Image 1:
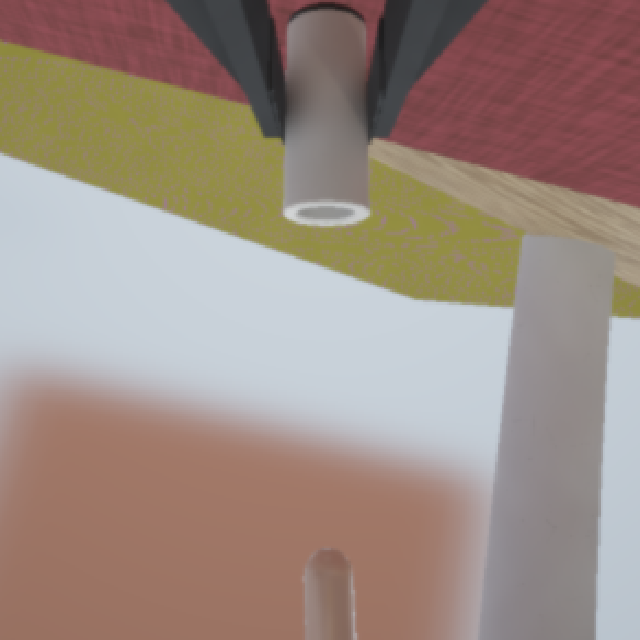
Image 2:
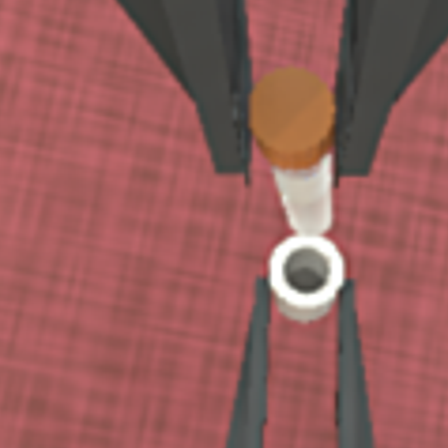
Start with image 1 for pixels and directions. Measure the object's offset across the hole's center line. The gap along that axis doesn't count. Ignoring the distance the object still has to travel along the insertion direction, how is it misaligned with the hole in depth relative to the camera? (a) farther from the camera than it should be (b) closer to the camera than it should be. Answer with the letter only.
a
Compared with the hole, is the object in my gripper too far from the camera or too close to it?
It's too far from the camera.
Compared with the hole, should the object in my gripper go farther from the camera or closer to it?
It should go closer to the camera.
